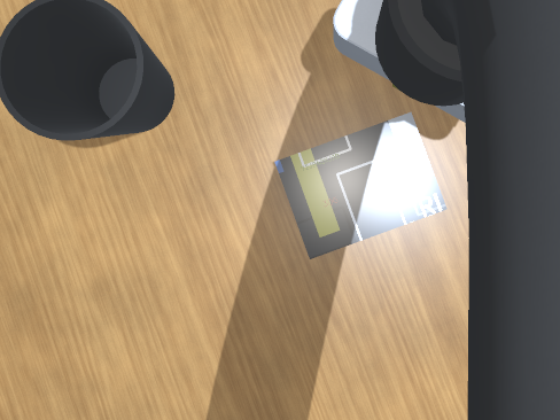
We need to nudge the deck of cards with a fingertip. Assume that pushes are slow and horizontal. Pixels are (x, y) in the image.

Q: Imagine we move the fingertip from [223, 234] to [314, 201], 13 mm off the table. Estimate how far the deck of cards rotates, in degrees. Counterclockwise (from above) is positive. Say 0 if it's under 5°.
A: 0
